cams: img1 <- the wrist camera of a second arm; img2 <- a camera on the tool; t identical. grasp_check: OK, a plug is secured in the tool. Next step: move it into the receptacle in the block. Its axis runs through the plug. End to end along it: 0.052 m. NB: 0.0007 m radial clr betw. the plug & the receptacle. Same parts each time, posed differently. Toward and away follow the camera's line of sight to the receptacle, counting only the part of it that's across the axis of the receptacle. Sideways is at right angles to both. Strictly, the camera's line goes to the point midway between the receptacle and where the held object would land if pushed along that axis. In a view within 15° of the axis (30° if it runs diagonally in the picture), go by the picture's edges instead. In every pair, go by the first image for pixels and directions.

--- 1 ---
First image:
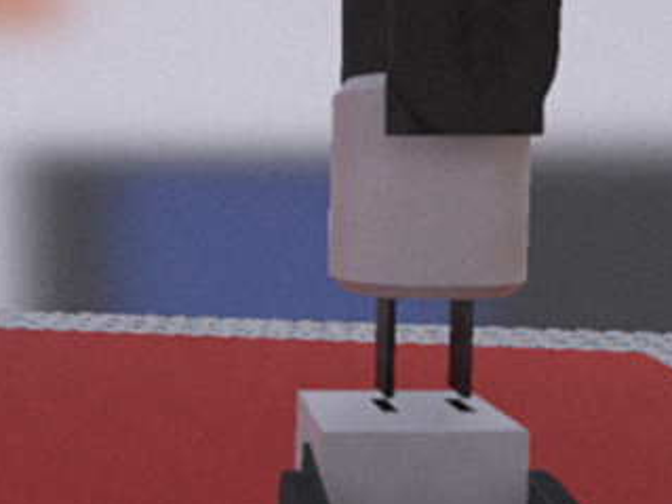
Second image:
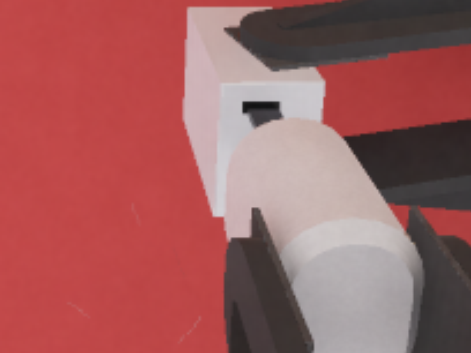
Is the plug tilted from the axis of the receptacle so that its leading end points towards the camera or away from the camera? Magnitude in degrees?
0°
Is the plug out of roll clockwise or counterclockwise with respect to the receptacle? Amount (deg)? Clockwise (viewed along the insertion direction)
0°
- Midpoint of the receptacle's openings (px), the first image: (421, 404)
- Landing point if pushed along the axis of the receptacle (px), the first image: (421, 404)
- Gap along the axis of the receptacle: 2 mm

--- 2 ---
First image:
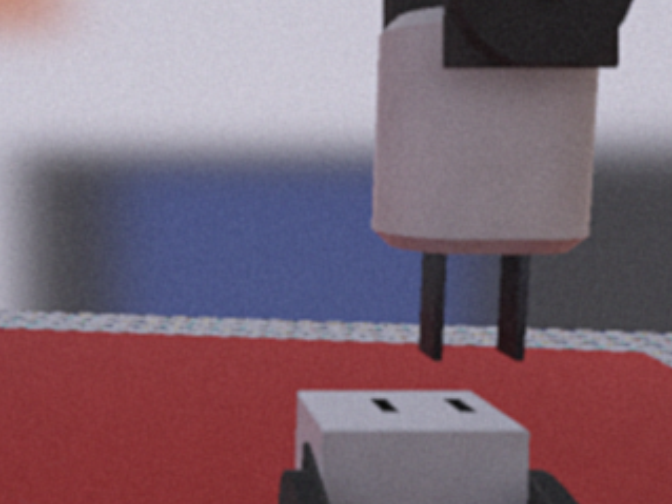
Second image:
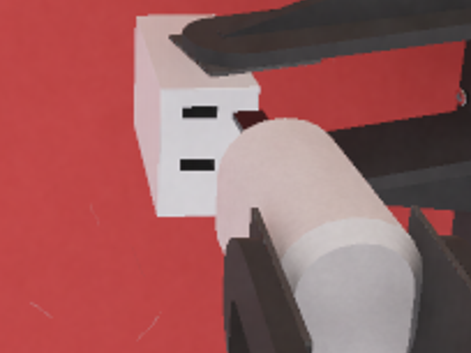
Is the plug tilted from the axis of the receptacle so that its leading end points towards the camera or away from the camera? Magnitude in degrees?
Away, 2°
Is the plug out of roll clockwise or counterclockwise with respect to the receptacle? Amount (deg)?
Counterclockwise, 1°
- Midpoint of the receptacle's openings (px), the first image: (421, 404)
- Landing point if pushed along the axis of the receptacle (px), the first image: (468, 419)
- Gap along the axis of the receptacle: 10 mm

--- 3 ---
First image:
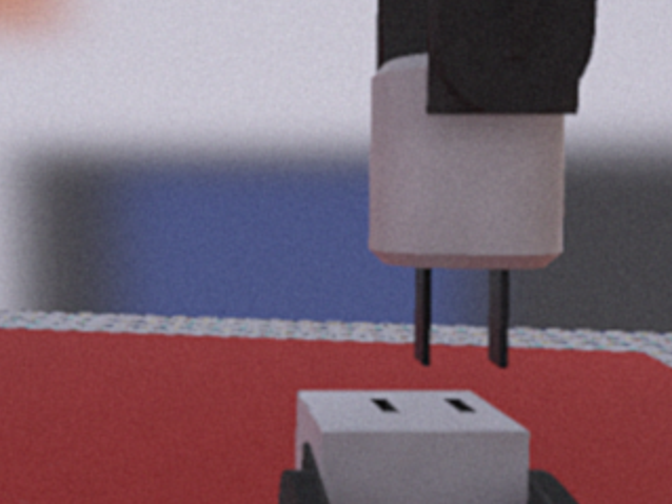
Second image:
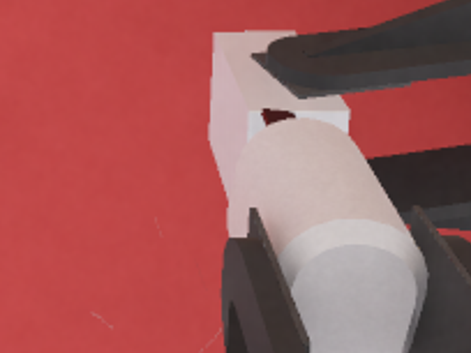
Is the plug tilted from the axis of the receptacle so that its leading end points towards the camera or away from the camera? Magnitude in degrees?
Towards, 1°
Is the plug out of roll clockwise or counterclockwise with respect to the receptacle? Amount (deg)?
Clockwise, 7°
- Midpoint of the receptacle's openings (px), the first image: (421, 404)
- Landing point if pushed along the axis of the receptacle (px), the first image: (458, 396)
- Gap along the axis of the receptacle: 6 mm

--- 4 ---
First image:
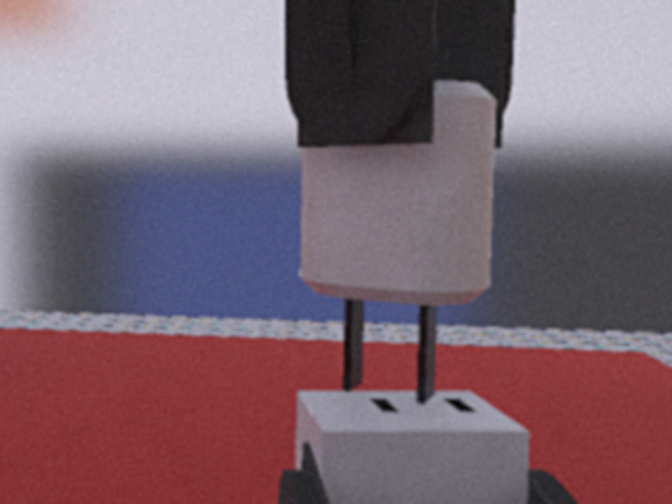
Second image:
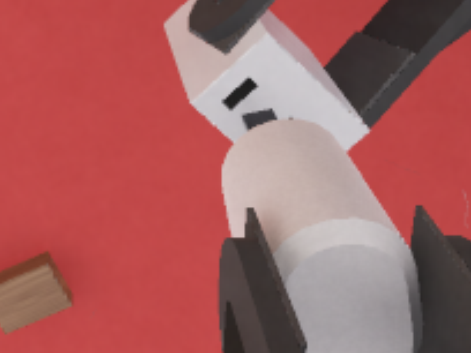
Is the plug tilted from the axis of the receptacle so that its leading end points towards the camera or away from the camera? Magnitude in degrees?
0°
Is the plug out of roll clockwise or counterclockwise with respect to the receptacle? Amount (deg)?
Clockwise, 34°
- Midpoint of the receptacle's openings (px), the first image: (421, 404)
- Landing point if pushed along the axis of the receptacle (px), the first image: (388, 397)
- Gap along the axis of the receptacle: 1 mm
